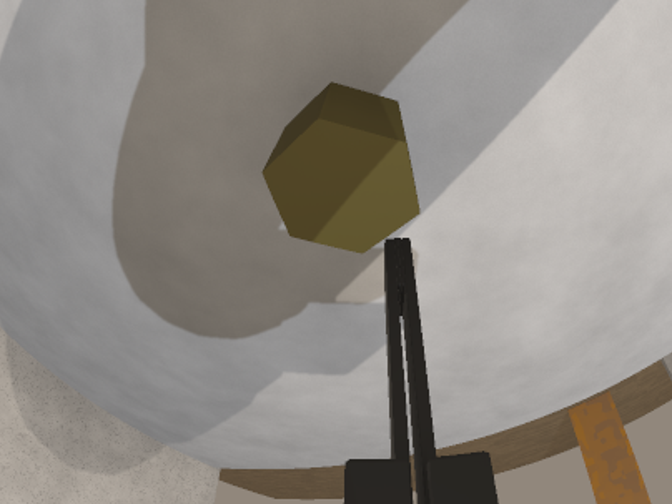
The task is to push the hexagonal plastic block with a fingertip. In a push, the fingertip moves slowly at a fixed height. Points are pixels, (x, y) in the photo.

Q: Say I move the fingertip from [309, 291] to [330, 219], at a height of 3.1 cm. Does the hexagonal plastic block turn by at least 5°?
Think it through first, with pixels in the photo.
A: In the photo, it goes mostly up.
The center of mass is at [345, 165]. Projected to the push's height, it's at [343, 185].
The push's line passes through the center of mass.
Pushing up, through the center of mass, slides it with almost no turn.
Answer: No
